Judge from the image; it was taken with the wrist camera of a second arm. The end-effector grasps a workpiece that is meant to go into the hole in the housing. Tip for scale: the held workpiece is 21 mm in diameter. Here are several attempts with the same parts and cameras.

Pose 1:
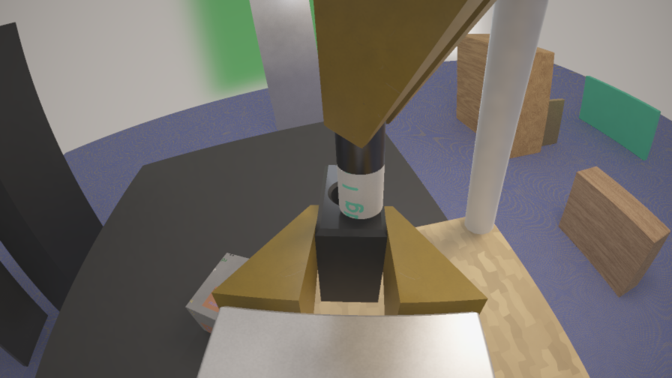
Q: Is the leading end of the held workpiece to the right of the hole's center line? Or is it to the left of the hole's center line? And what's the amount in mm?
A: right, 4.7 mm

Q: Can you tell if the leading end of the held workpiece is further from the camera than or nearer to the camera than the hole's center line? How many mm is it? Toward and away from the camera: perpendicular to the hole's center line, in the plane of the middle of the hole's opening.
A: nearer, 13.8 mm

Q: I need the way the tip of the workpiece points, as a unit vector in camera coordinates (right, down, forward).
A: [0.05, 0.79, 0.61]

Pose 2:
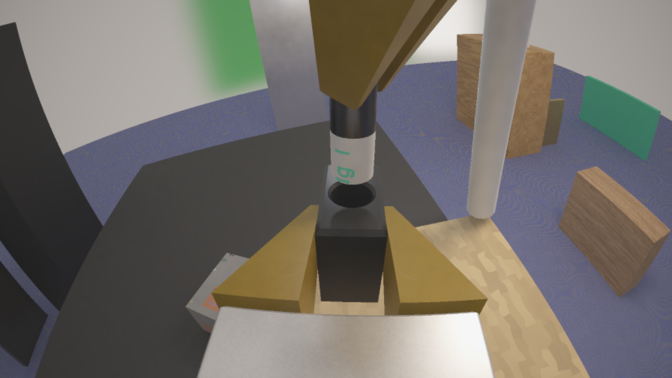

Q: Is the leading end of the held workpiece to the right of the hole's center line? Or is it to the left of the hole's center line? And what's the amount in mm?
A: 0.0 mm

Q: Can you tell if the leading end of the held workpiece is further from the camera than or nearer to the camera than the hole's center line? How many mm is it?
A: 0.0 mm

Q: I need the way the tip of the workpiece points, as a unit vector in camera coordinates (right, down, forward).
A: [0.01, 0.79, 0.61]

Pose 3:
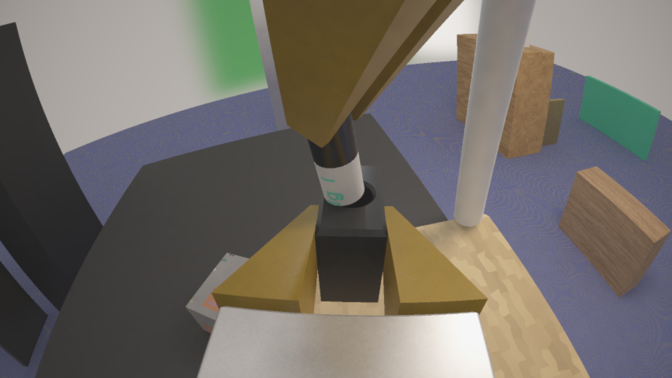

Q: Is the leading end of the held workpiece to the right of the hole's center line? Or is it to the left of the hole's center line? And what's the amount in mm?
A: left, 4.1 mm

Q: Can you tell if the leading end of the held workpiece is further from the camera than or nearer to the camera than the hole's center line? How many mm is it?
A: nearer, 2.6 mm

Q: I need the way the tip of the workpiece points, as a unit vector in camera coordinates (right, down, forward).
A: [0.18, 0.70, 0.70]

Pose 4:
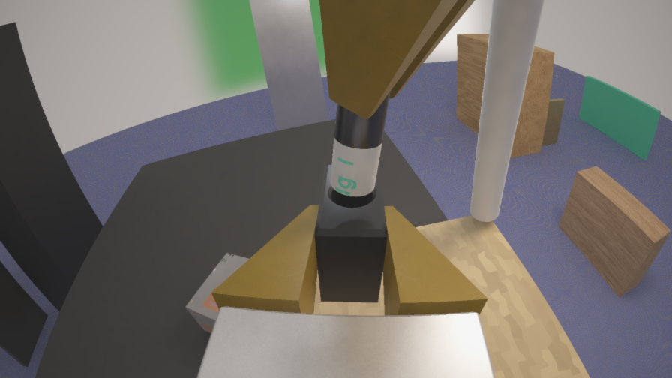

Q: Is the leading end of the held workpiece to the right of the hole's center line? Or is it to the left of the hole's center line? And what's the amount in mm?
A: right, 0.2 mm

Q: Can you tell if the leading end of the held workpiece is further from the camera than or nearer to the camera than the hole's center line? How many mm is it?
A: nearer, 9.4 mm

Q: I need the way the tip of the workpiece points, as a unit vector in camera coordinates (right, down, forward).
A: [-0.08, 0.80, 0.59]

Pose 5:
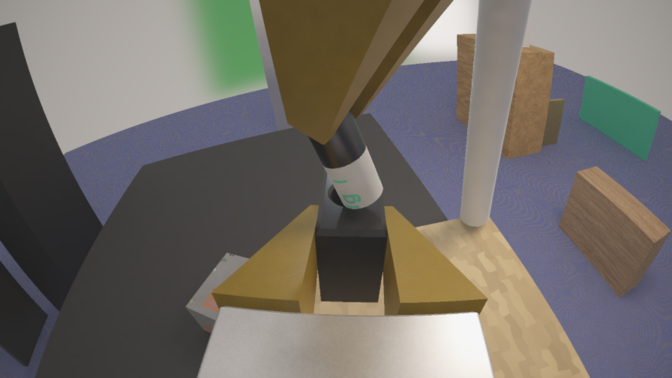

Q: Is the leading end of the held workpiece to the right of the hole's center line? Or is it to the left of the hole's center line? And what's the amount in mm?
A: right, 5.3 mm

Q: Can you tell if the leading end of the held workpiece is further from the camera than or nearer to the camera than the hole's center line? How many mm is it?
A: nearer, 9.4 mm

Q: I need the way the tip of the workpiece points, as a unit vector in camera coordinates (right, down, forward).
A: [0.38, 0.73, 0.57]

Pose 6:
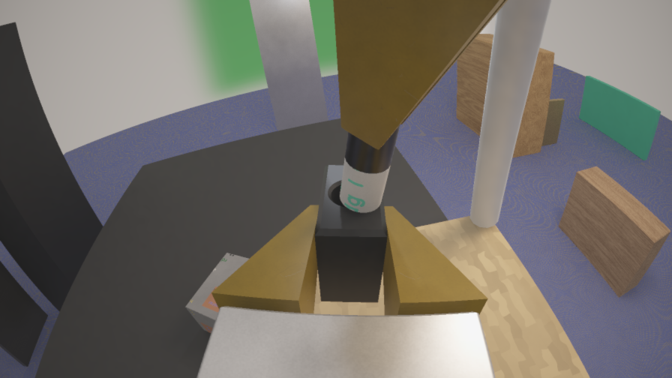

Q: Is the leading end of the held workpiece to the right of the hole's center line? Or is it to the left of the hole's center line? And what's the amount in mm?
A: right, 4.5 mm

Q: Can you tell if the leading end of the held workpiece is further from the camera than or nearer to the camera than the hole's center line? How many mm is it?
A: nearer, 6.6 mm

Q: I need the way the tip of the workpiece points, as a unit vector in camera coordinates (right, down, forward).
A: [-0.09, 0.73, 0.68]
